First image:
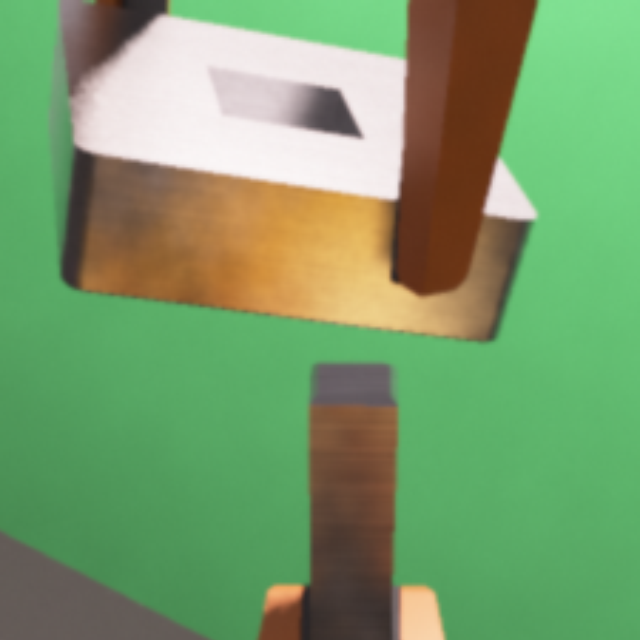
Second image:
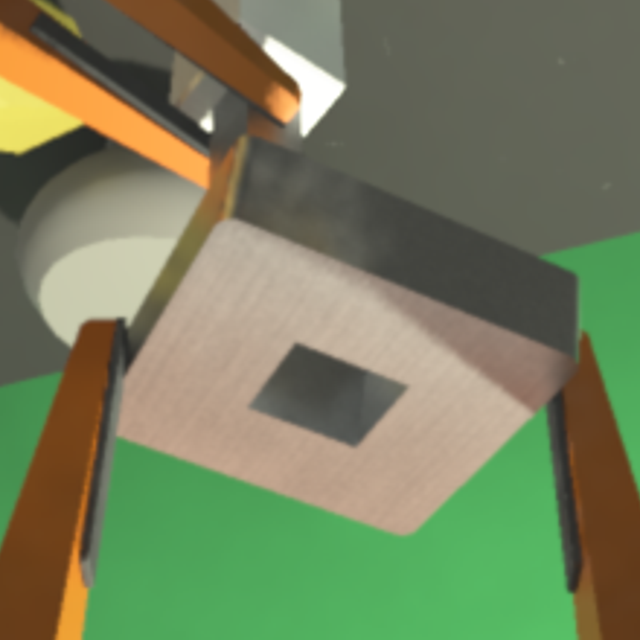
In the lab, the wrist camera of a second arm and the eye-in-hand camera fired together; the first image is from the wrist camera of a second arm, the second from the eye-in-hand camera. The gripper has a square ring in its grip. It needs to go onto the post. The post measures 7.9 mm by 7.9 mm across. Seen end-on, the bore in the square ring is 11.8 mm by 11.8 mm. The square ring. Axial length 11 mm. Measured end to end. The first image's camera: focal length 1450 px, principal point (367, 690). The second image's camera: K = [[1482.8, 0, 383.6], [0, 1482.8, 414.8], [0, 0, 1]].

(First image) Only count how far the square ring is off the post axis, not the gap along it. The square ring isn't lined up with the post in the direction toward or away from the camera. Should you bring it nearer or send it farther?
Nearer
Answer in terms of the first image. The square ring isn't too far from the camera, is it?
Yes, it is.
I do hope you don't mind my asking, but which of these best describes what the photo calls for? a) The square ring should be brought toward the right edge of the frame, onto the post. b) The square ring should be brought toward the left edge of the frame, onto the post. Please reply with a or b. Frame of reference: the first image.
a
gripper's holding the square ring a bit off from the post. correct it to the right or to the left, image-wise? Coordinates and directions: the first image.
to the right
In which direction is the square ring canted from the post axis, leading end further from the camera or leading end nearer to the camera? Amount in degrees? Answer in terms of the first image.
further, 2 deg
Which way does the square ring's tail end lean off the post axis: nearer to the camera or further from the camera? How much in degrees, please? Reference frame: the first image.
nearer, 2 deg
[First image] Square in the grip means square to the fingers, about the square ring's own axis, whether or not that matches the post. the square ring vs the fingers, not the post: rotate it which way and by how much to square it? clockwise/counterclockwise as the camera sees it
counterclockwise, 24°
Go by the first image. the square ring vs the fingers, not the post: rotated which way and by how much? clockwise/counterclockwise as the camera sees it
clockwise, 24°
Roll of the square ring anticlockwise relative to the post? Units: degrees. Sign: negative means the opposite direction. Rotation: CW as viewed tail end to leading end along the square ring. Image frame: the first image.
+11
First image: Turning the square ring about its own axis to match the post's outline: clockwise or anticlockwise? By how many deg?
clockwise, 11 deg
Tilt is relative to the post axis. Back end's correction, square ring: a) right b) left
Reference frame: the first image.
b
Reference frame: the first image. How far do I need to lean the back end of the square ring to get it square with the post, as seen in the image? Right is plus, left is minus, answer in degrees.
-12°
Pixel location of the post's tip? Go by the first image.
(354, 378)
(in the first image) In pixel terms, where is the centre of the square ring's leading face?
(260, 224)
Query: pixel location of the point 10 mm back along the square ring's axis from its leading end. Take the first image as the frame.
(282, 109)
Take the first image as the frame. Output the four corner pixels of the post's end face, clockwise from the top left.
(318, 362), (390, 363), (391, 395), (316, 394)
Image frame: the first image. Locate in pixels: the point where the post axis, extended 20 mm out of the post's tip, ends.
(357, 151)
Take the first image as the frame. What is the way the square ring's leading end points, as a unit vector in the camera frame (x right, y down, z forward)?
[-0.23, 0.76, 0.62]
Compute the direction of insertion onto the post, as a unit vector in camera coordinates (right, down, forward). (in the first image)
[-0.02, 0.79, 0.61]
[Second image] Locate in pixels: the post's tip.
(254, 268)
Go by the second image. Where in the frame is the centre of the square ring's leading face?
(339, 313)
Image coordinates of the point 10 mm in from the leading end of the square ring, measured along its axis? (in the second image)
(327, 391)
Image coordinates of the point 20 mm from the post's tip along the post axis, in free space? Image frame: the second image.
(252, 397)
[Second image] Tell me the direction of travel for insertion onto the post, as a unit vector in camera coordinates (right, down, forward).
[-0.05, -0.70, 0.72]
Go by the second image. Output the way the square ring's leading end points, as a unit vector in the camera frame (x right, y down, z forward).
[0.10, -0.79, 0.60]
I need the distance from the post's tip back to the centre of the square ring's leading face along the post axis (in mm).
12.1 mm
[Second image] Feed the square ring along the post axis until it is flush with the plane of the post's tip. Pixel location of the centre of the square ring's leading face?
(336, 239)
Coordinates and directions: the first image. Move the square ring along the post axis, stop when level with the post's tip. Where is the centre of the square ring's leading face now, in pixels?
(264, 354)
